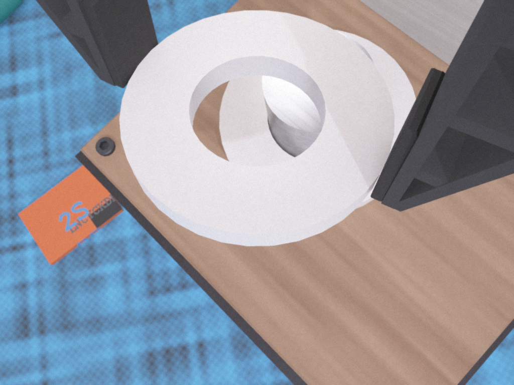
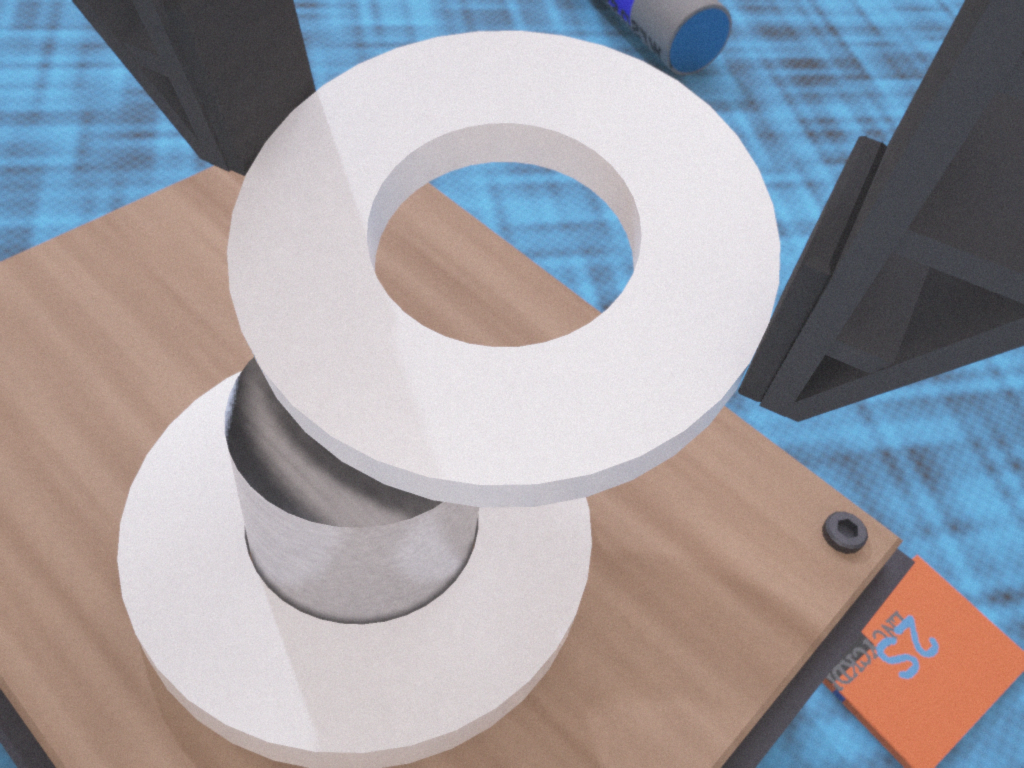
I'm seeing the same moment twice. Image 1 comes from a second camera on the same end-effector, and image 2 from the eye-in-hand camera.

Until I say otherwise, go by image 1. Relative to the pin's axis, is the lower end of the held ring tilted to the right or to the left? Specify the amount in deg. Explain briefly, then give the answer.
Lower end at [257, 125]
10 mm back along its center line: [257, 91]
If it were straight, that would be at [251, 101]
The difference has a component of 6.8 px to the right
At about 5.93 px/mm, that's 6.8 / 5.93 = 1.1 mm
Its top leans asin(1.1 / 10) = 6° that way, so its lower end points to the left
Answer: Left, 6°
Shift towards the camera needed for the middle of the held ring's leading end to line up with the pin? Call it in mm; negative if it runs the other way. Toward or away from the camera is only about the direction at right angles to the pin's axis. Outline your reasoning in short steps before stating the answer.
Image 1: lower end at [257, 125], pin at [318, 79]
Image 2: lower end at [504, 262], pin at [361, 412]
Let g be the gap along the axis, d the offset away from image 1's camera, and s the offset to the right in image 1
s ≈ -12.8 mm
In image 1 it looks -8.7 mm out along the axis: 0.48 g + 0.87 d + 0.12 s = -8.7
In image 2 it looks 13.6 mm out along the axis: 0.6 g - 0.8 d + 0.05 s = 13.6
Solving: g = 7.3 mm, d = -12.3 mm
Answer: -12.3
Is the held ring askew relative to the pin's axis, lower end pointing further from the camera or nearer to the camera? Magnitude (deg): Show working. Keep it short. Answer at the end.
If it were straight, the held ring would be seen about 24° from end-on
It's seen about 35° from end-on
Its top leans 35 - 24 = 11° further from the camera, so its lower end points nearer to the camera
Answer: Nearer, 11°
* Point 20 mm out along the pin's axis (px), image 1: [322, 20]
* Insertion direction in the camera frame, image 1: [0.10, 0.26, 0.96]
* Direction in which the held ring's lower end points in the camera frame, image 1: [-0.01, 0.45, 0.89]
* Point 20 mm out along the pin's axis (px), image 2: [357, 247]
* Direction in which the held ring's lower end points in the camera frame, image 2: [-0.01, 0.45, 0.89]
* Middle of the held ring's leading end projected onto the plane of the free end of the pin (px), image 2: [496, 316]
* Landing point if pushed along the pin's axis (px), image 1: [260, 139]
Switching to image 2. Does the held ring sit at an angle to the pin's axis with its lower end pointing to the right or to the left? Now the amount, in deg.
Right, 6°
